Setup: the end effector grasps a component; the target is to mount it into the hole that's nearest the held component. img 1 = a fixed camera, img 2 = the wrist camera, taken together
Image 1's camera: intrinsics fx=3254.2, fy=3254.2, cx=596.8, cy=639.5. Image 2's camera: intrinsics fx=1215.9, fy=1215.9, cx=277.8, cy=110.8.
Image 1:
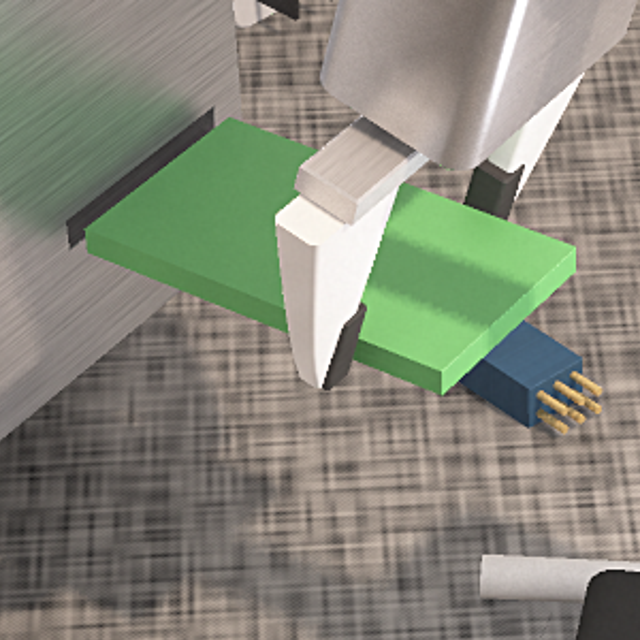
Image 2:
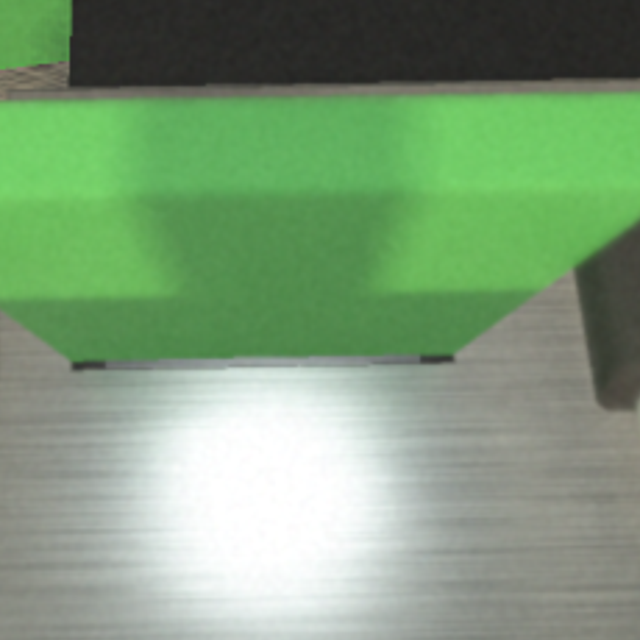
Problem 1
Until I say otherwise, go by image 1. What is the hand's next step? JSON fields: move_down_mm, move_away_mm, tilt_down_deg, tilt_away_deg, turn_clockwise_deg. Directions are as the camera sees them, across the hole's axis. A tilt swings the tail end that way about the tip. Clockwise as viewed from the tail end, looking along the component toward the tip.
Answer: {"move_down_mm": 0.0, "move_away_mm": 0.0, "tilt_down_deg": 0, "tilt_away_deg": 0, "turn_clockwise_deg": 0}
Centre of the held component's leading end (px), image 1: [158, 183]
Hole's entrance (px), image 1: [143, 176]
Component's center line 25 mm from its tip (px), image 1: [263, 223]
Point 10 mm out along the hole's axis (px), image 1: [184, 192]
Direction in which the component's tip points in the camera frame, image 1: [-0.85, -0.36, 0.38]
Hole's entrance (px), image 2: [262, 338]
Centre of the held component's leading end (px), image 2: [262, 334]
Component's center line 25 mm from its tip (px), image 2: [263, 301]
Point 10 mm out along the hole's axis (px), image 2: [262, 327]
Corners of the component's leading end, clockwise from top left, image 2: [72, 314], [451, 308], [454, 354], [70, 361]
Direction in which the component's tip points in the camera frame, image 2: [-0.02, 0.30, 0.95]
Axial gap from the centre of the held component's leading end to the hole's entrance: 3.8 mm
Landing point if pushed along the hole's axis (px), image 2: [262, 338]
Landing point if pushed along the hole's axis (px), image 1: [143, 177]
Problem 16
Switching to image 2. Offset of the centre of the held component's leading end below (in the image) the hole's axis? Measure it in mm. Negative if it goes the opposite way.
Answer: -0.1
